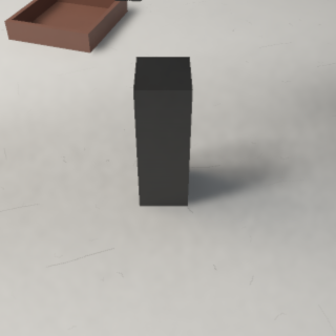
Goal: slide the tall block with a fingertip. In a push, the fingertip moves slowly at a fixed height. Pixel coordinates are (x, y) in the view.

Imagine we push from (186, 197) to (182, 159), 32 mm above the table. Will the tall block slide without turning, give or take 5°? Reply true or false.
false
